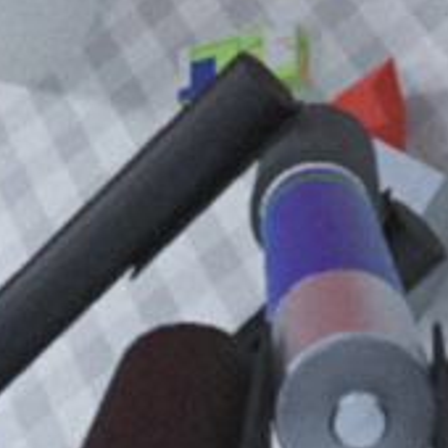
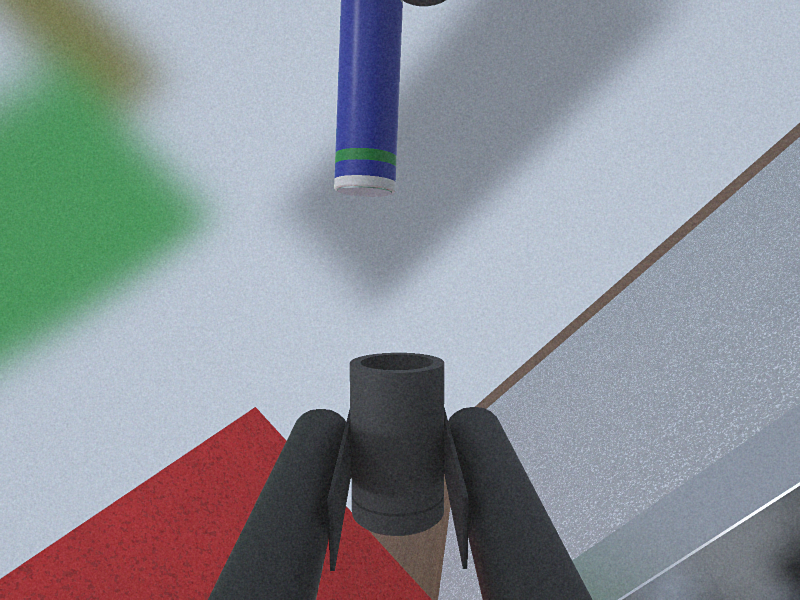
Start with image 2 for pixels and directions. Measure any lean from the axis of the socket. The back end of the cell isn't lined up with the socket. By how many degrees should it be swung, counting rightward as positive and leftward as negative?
-3°
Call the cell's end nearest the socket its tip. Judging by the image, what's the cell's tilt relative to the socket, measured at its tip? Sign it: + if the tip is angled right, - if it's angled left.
-3°
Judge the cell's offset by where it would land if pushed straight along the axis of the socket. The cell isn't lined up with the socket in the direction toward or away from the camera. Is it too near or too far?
Too far
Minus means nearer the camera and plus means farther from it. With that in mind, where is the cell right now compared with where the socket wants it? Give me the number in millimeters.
+5.9 mm
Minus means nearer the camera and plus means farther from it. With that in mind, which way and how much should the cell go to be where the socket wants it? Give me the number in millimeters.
-5.9 mm
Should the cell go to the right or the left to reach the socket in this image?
The right
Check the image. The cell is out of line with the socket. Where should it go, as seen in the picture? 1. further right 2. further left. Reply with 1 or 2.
1
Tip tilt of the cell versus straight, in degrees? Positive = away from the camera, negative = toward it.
-3°
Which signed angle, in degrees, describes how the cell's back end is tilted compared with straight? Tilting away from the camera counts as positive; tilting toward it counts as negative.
+3°
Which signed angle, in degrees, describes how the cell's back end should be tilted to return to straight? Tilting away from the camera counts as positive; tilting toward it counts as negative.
-3°
